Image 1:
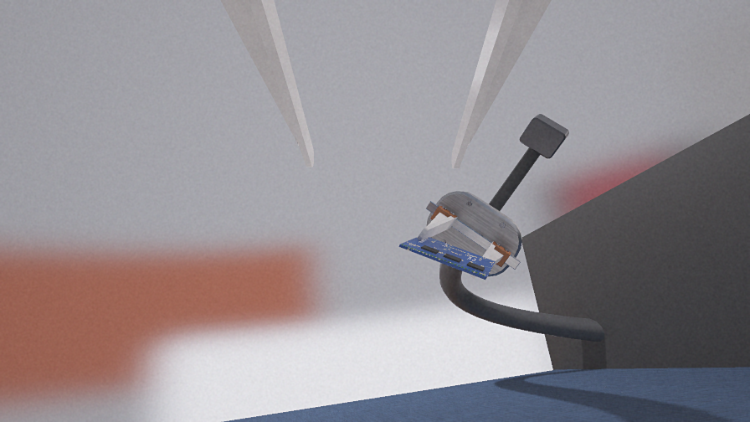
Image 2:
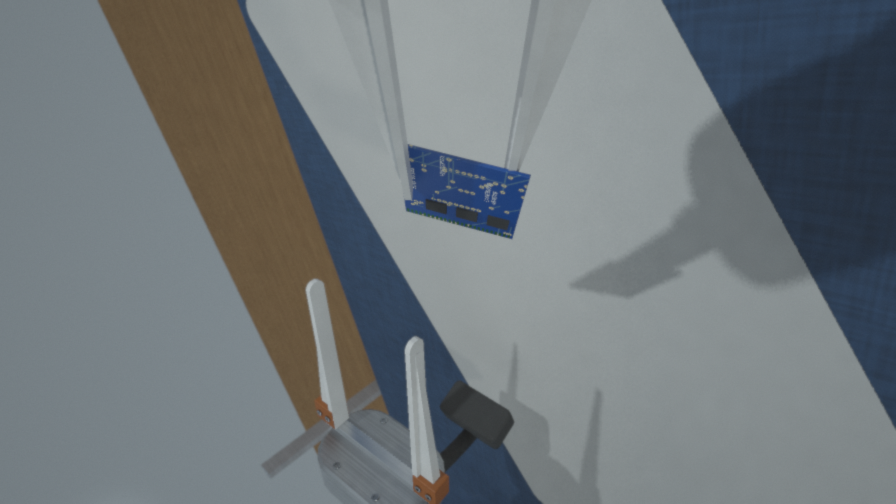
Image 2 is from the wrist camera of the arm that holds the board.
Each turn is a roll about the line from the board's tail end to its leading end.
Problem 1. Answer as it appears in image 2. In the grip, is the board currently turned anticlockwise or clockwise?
Clockwise

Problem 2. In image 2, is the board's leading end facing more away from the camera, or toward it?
Away
